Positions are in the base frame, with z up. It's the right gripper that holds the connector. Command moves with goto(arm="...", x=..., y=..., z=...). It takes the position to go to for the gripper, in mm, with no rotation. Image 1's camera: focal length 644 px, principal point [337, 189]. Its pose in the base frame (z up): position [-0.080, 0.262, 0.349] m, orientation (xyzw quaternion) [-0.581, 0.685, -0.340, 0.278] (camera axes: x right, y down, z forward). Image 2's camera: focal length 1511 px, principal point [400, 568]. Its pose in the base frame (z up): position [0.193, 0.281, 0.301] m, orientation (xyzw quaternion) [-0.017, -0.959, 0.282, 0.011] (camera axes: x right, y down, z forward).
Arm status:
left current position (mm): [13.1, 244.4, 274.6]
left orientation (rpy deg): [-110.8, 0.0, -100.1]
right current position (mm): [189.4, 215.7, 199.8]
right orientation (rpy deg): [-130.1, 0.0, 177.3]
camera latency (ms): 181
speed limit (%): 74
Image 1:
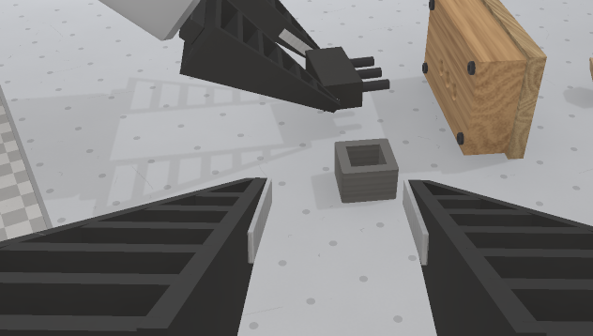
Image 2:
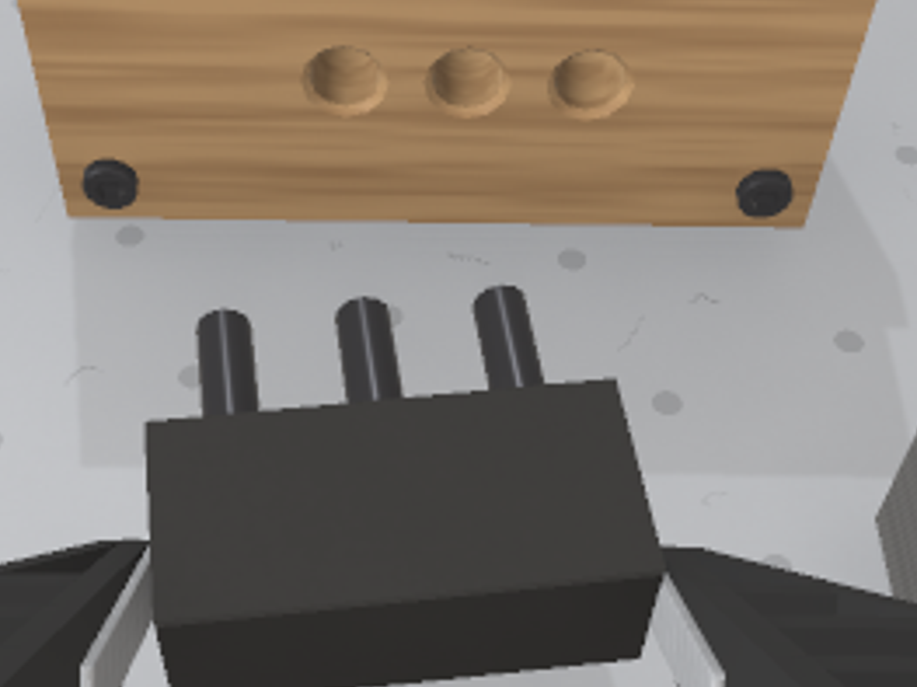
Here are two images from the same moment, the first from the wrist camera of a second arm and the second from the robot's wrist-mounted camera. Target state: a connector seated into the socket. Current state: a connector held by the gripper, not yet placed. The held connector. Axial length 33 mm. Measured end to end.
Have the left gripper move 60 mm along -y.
goto(arm="left", x=13.1, y=184.4, z=274.6)

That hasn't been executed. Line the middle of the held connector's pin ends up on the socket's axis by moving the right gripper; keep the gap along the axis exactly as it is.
goto(arm="right", x=179.8, y=216.1, z=199.7)
